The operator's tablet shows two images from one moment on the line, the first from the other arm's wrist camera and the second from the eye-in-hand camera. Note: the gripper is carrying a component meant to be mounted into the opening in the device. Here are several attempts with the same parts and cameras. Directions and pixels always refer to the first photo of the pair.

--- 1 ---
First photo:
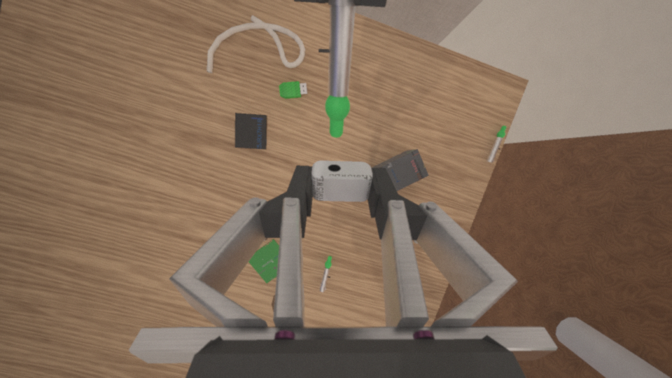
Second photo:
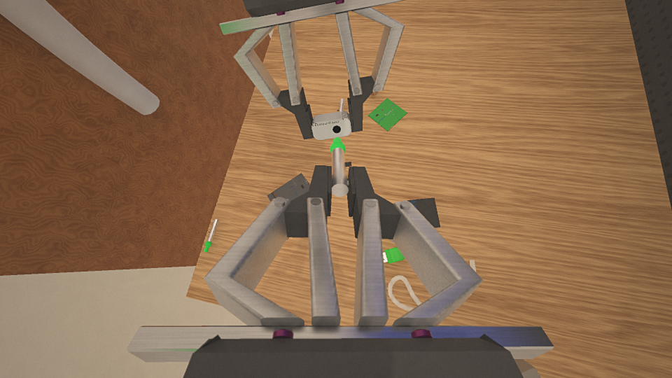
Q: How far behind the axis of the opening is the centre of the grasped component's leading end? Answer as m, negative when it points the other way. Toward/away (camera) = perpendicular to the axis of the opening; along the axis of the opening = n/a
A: 0.0000

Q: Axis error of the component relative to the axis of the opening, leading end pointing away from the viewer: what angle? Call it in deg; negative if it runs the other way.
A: 0

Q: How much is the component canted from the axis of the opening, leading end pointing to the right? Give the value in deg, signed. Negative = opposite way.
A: 0

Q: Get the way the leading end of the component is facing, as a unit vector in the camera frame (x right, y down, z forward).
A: [-0.05, 0.76, 0.65]

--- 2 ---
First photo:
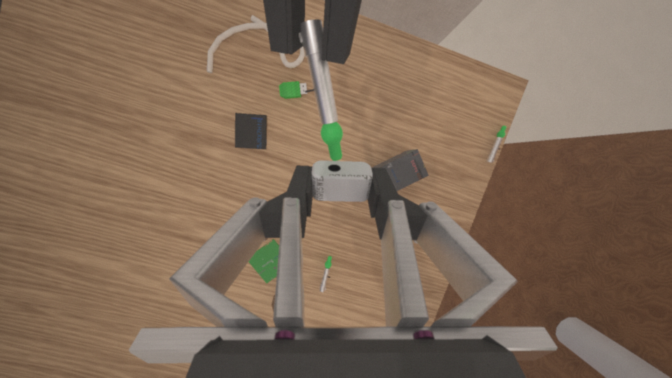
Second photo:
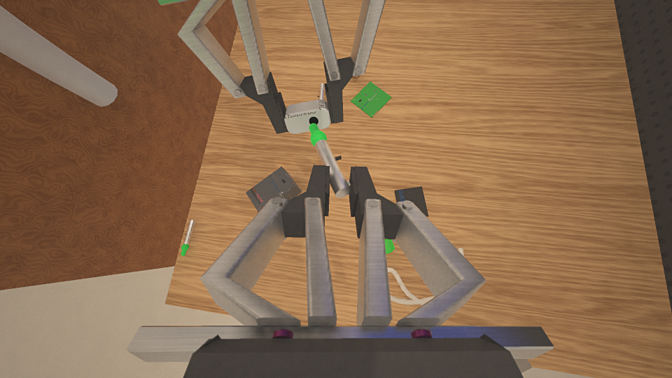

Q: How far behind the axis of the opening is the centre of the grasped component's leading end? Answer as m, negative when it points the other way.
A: +0.0011

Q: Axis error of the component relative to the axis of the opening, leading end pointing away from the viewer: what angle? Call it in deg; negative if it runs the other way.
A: -15

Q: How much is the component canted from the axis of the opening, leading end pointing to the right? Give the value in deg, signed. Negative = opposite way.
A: +14

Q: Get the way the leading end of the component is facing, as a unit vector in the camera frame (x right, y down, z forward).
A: [0.19, 0.89, 0.43]
